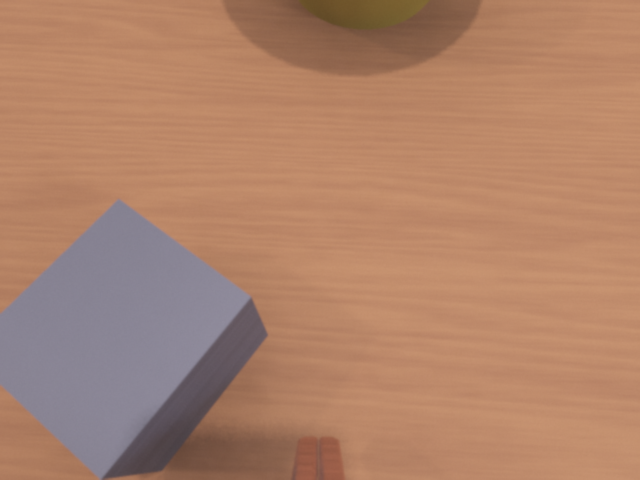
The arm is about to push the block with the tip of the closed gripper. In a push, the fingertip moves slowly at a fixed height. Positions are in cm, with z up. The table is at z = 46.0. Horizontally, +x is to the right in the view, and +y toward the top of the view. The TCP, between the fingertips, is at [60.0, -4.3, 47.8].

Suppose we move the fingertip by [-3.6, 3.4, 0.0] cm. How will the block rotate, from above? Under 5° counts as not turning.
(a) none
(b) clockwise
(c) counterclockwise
c

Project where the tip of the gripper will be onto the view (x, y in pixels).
[167, 288]

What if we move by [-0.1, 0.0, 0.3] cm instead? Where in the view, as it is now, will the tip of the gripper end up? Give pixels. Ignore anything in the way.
[315, 445]

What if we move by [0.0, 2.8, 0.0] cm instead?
[318, 312]
